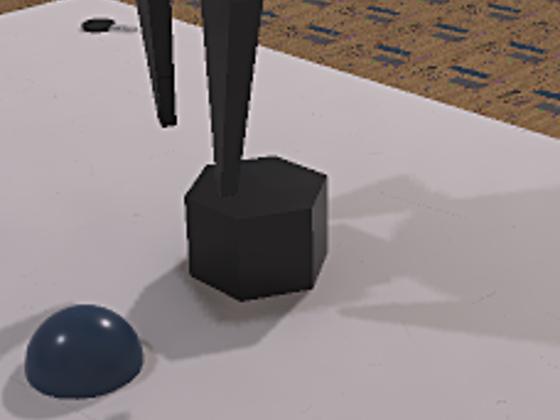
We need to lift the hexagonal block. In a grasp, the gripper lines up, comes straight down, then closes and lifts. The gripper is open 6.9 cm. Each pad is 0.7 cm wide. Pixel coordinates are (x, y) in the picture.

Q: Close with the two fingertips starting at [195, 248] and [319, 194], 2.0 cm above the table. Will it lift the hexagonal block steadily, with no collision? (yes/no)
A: yes
